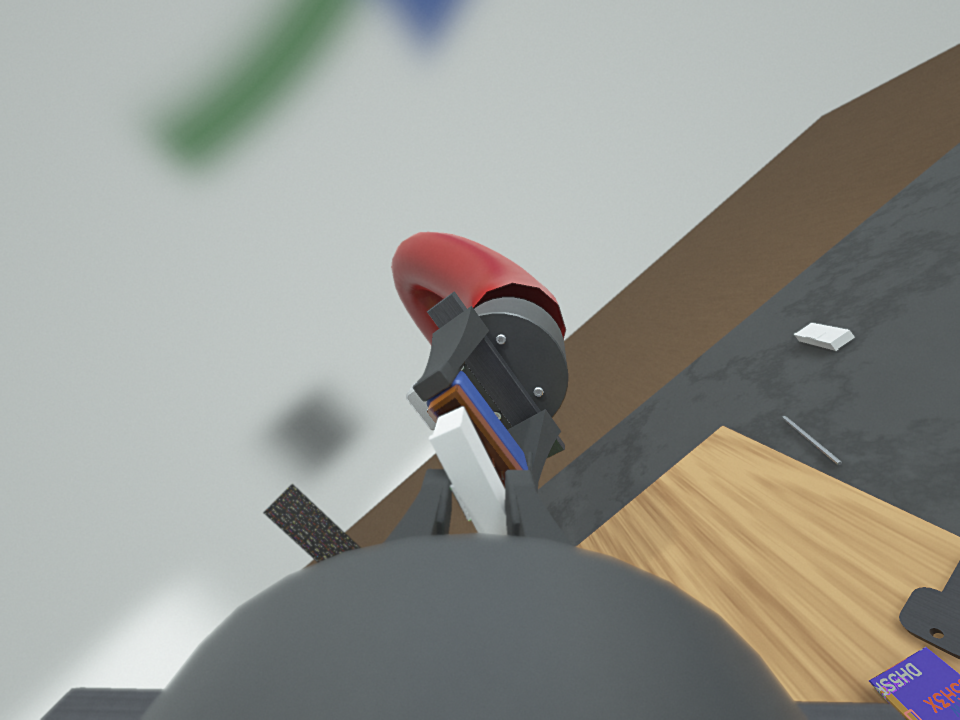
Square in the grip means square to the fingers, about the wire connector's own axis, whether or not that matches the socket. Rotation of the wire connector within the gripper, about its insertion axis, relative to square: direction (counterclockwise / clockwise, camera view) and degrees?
counterclockwise, 26°

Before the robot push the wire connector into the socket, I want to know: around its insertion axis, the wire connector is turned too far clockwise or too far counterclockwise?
Too far clockwise

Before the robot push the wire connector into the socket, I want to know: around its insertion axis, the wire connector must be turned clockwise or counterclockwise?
Counterclockwise

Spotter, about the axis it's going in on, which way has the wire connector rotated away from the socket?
Clockwise
